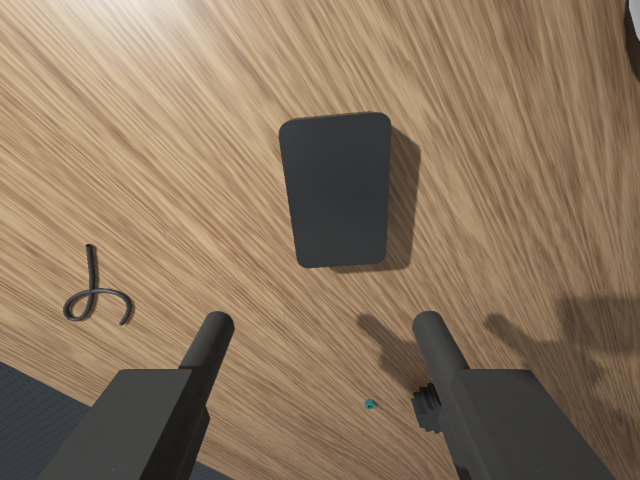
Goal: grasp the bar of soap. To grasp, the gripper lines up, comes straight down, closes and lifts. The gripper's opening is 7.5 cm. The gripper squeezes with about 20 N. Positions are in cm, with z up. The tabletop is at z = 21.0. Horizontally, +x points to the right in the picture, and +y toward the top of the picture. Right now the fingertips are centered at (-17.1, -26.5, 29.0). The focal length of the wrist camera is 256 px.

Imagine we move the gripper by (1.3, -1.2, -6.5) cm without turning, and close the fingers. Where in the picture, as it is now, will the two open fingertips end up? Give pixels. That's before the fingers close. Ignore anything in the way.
(285, 262) and (398, 261)

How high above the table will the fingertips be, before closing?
1.5 cm

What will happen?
A finger catches its edge, and pushes it aside.

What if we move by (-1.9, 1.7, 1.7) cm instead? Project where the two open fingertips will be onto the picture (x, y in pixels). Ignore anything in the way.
(157, 323) and (379, 322)

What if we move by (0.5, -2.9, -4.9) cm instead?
(272, 299) and (388, 298)

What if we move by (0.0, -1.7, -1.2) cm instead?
(247, 329) and (398, 328)

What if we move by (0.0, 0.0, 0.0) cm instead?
(235, 322) and (412, 321)
